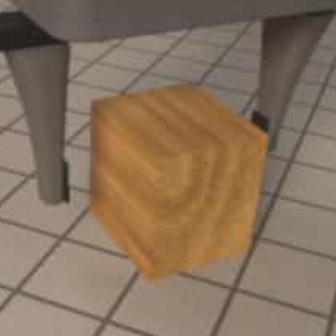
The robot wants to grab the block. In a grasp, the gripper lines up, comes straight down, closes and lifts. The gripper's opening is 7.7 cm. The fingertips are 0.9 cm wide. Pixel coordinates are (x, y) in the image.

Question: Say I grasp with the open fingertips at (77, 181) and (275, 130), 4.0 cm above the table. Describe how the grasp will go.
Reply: It's held firmly, and lifts cleanly.
